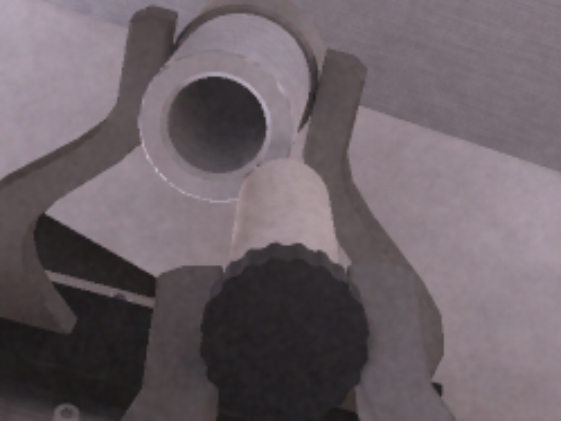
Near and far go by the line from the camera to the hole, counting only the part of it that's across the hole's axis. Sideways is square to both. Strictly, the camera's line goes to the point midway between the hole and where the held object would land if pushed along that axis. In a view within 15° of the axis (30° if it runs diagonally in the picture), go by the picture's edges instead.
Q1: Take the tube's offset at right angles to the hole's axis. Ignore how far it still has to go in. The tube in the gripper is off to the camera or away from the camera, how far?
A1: Away from the camera, 6.1 mm.
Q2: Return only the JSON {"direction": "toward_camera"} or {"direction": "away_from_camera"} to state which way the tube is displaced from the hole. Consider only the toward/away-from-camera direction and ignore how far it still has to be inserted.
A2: {"direction": "away_from_camera"}
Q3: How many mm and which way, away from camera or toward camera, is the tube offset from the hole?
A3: 6.1 mm away from the camera.
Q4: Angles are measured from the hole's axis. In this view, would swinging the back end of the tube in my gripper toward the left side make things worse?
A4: No
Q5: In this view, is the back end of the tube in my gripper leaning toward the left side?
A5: No
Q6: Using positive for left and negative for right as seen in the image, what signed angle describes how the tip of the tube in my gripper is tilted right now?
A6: 3°
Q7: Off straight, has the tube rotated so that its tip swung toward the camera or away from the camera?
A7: Away from the camera
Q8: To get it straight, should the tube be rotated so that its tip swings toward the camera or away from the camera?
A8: Toward the camera
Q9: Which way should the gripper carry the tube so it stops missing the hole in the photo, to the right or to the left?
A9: It should carry it to the left.
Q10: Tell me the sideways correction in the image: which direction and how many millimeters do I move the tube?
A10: Left, 13.4 mm
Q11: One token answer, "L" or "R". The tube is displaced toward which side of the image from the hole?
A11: R
